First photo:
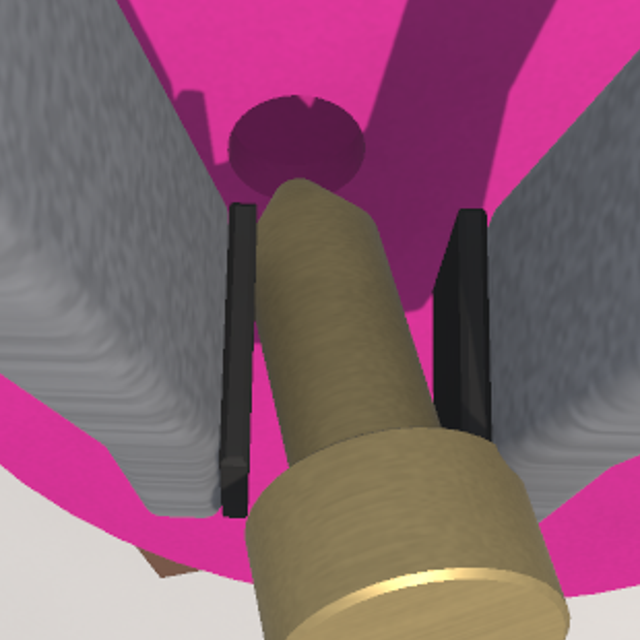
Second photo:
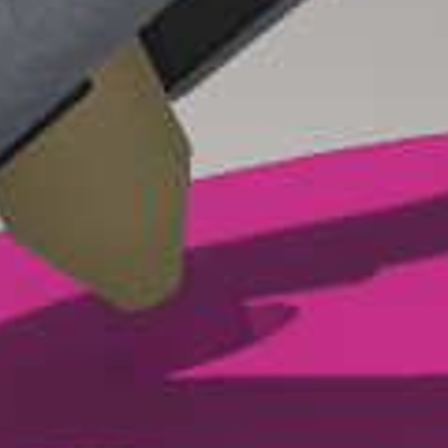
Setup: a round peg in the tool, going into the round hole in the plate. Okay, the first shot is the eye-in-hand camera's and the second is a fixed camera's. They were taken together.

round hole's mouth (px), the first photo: (296, 150)
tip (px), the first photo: (295, 195)
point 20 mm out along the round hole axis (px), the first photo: (294, 313)
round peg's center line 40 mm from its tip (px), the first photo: (399, 574)
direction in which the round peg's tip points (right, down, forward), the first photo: [-0.12, -0.75, 0.65]
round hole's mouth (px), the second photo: (198, 341)
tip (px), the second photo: (151, 293)
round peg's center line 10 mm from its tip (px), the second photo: (77, 147)
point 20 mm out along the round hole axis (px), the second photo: (92, 18)
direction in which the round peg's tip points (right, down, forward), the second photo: [0.40, 0.84, 0.36]
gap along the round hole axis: 0.003 m
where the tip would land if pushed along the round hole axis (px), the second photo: (168, 345)
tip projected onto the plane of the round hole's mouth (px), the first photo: (296, 170)
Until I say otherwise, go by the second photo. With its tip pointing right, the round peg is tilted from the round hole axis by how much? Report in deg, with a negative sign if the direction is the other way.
8
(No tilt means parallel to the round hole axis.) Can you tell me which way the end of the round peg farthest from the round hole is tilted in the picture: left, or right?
Left
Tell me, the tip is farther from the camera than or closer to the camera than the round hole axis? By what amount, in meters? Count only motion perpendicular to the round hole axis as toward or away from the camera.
farther, 0.002 m
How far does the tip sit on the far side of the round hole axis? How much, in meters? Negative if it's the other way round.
0.002
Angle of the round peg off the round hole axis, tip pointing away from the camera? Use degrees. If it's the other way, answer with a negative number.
8
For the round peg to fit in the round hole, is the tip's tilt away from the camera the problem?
Yes
